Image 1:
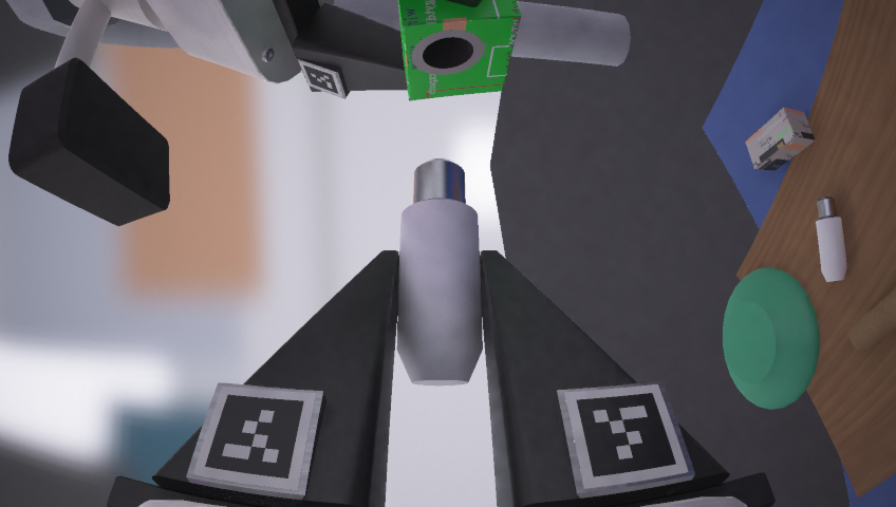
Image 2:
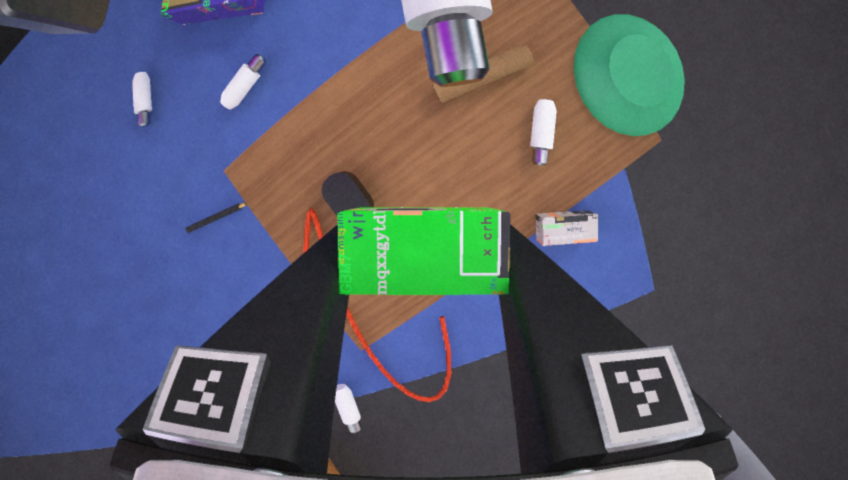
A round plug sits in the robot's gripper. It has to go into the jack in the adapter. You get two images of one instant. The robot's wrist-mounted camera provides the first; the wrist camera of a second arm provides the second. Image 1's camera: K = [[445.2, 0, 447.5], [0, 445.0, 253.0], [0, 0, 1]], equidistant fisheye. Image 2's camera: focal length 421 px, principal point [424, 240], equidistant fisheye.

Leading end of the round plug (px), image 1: [439, 168]
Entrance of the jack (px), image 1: [448, 53]
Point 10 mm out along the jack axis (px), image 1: [454, 85]
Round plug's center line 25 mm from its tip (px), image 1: [439, 261]
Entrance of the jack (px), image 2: [404, 209]
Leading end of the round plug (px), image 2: [461, 82]
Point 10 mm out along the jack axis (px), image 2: [404, 163]
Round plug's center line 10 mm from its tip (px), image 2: [452, 37]
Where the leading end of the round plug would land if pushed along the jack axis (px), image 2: [461, 210]
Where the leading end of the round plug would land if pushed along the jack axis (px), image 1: [425, 82]
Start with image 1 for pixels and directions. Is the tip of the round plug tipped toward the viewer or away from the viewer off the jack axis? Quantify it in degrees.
Away, 11 deg
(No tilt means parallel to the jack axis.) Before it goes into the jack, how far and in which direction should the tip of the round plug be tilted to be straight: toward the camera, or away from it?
11° toward the camera
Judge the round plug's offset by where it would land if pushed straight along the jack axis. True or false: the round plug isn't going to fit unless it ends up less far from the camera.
True
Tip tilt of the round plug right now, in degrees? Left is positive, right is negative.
-7°
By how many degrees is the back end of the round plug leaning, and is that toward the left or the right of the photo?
7°, toward the left.
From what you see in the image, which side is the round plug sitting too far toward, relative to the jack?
The left
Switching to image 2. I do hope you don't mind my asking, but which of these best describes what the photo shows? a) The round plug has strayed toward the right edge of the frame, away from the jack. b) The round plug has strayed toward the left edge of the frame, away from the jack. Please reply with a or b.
a
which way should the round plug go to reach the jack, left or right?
left
